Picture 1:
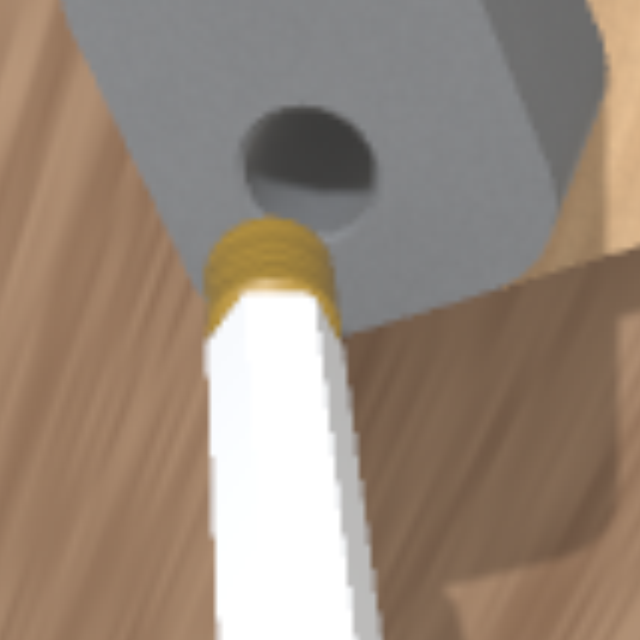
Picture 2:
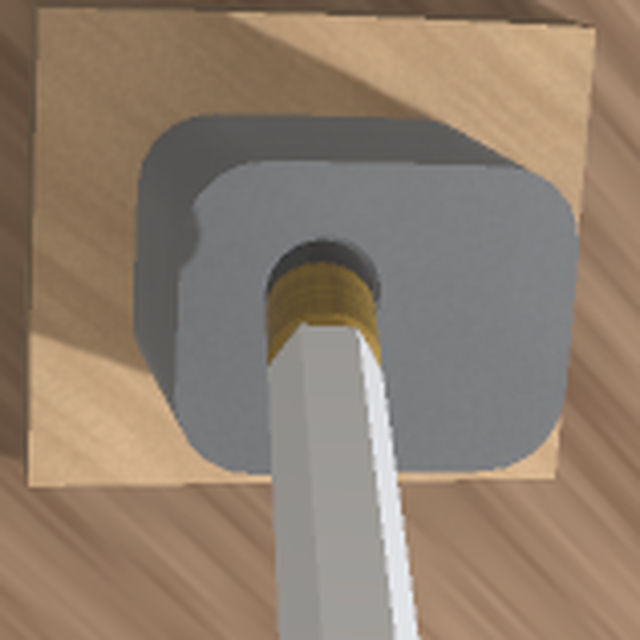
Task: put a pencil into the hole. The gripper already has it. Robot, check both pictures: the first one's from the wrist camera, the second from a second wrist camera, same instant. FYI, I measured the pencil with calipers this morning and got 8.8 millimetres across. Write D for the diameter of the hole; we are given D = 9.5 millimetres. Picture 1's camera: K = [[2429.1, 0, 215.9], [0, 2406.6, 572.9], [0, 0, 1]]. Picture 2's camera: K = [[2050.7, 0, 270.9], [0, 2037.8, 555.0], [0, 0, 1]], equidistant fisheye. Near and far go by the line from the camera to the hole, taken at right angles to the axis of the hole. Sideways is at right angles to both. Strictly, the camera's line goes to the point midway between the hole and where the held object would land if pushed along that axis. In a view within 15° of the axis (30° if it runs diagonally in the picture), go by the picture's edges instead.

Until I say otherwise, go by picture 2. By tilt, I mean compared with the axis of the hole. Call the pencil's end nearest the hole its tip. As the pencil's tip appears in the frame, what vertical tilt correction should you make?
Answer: Tip tilted down
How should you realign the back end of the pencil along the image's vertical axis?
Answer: Tilt it up
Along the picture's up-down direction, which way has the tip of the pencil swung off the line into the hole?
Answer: Upward
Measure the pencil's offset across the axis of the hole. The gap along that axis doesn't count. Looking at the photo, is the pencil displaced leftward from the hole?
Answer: Yes
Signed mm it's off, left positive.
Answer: 2 mm
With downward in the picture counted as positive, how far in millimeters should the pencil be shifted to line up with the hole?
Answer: +2 mm
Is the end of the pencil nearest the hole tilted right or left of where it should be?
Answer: right
